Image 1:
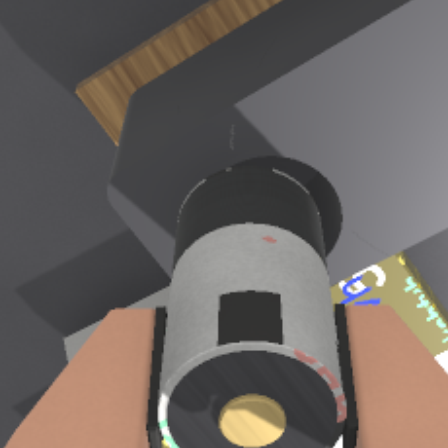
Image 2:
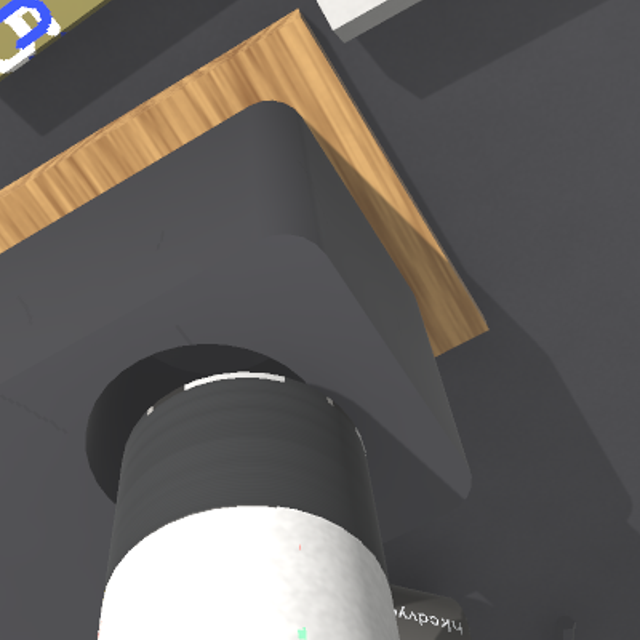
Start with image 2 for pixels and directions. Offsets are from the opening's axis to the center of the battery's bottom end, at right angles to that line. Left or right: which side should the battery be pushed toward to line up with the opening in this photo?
left
